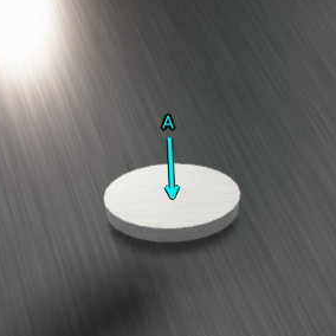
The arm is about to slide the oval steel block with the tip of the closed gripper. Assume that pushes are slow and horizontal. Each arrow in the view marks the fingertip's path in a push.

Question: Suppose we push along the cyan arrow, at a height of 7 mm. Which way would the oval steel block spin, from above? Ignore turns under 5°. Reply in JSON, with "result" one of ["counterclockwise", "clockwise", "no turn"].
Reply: {"result": "no turn"}
